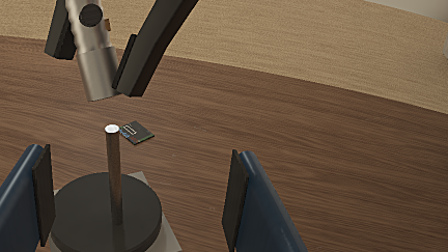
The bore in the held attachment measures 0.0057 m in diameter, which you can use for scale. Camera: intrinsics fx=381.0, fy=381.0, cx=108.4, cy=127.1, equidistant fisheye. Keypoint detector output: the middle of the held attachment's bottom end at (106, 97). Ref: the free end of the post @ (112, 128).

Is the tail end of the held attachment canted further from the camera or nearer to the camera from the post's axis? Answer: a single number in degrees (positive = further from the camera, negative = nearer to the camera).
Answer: 26
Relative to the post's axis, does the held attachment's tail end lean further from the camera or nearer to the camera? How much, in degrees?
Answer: Further, 26°
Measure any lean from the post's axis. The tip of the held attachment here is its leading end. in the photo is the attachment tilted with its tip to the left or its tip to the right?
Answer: right
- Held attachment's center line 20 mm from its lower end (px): (93, 42)
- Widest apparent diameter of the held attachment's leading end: 40 px
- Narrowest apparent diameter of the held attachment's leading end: 3 px
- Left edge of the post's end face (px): (105, 129)
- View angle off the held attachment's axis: 86°
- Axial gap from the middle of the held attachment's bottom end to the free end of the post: 0.015 m
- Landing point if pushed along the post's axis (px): (108, 130)
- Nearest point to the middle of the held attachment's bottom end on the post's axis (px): (110, 94)
